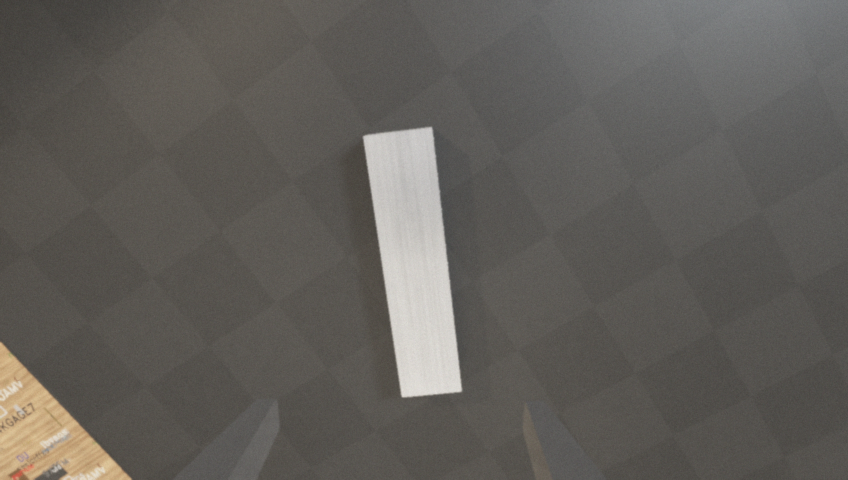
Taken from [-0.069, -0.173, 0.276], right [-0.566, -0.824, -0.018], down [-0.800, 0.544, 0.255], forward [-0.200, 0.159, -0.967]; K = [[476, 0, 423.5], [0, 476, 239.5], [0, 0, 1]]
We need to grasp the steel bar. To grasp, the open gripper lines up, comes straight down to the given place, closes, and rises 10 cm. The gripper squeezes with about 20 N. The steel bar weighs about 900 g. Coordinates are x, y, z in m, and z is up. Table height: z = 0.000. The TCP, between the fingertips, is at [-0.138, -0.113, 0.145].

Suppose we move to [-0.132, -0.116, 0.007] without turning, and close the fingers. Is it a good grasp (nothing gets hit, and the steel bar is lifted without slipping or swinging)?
Yes.
